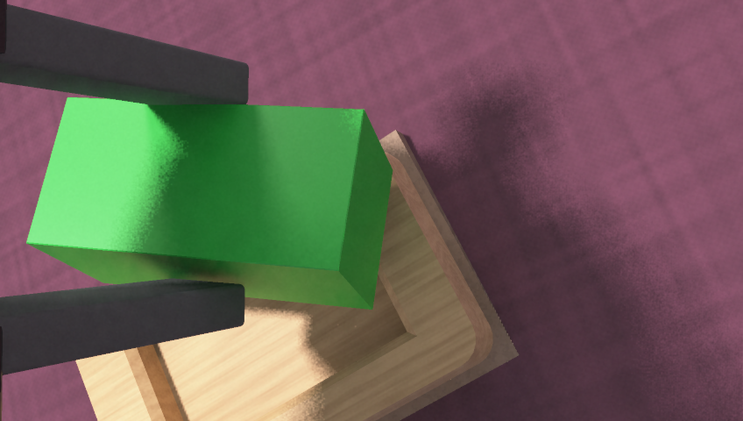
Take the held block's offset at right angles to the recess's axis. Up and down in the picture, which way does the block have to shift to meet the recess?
Down

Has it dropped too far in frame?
No

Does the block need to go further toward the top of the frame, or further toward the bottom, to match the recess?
Further toward the bottom

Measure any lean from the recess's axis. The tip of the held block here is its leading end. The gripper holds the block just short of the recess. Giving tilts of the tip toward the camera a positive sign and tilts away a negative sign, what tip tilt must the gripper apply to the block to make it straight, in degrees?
+9°

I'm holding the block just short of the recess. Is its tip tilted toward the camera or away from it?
Away from the camera.

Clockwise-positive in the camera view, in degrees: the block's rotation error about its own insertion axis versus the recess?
33°

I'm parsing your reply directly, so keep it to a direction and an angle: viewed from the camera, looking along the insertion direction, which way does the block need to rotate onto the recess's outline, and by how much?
counterclockwise 33°

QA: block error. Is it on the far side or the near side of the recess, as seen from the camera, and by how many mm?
Near side, 1.1 mm

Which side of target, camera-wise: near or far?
Near.

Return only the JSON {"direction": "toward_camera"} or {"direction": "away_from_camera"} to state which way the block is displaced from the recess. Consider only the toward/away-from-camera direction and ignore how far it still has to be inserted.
{"direction": "toward_camera"}

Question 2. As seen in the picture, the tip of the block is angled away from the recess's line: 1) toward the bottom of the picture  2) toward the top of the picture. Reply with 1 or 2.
1
